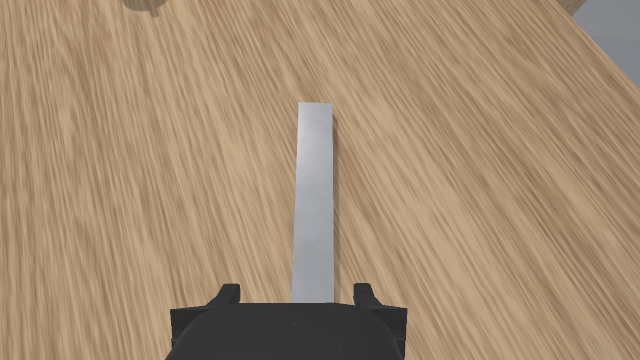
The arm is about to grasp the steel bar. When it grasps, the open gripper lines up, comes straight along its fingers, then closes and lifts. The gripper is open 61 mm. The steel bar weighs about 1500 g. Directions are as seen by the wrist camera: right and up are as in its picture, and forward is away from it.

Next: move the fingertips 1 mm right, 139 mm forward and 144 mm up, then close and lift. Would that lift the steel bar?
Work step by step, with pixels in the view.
Open fingertips: (278, 96) and (338, 96)
Their height above the table: 70 mm
Way in: clear.
Between the pads: nothing. They close 58 mm short of it.
Answer: No

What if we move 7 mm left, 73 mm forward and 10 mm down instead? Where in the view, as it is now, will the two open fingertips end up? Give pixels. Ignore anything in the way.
(256, 270) and (333, 270)

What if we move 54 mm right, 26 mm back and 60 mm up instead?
(344, 181) and (477, 181)

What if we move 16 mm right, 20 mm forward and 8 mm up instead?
(275, 266) and (375, 266)
